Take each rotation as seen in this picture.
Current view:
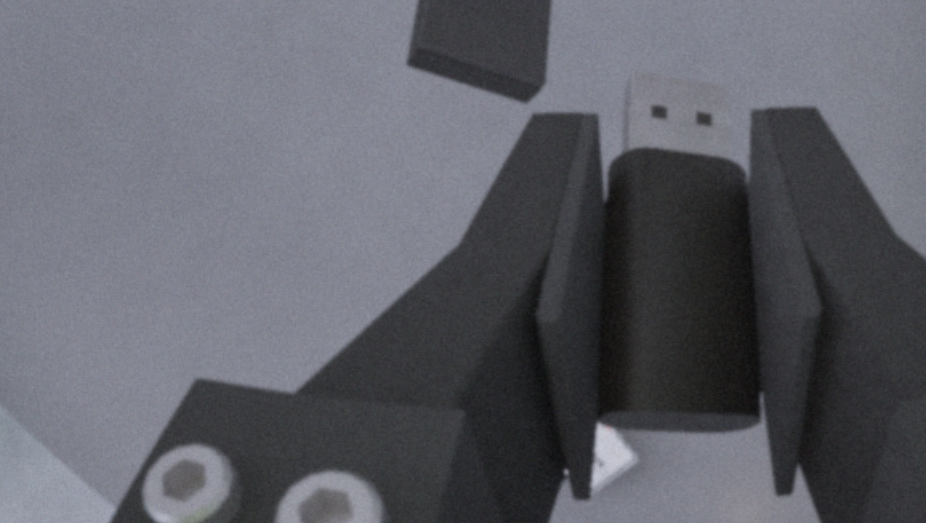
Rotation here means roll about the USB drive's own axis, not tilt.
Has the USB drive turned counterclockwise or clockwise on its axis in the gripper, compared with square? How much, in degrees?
clockwise, 16°
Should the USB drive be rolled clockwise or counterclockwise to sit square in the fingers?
counterclockwise
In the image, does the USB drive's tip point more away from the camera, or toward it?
away
